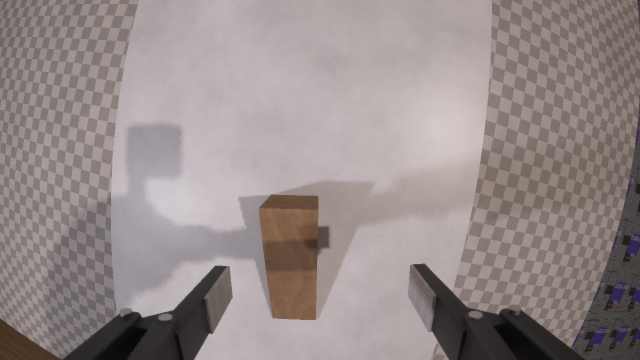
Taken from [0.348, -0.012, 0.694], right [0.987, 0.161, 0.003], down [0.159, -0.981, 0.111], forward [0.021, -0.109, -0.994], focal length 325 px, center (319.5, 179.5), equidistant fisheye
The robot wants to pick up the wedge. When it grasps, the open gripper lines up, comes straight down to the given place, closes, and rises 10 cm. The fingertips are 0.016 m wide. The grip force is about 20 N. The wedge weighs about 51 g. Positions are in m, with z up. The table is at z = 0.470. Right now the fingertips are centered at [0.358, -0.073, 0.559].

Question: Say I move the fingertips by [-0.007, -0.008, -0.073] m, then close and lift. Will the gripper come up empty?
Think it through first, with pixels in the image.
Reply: Open fingertips: [248, 247] and [368, 246]
Their height above the table: 0.015 m
Way in: clear.
The fingers overlap it by 0.022 m from their tips.
Width at the pads: 0.033 m
Once gripped, the pads press on it head-on.
Weight: about 51 g
Center of mass: [292, 249], 0.001 m horizontally from the middle of where it's gripped
The pads can hold that.
Answer: No
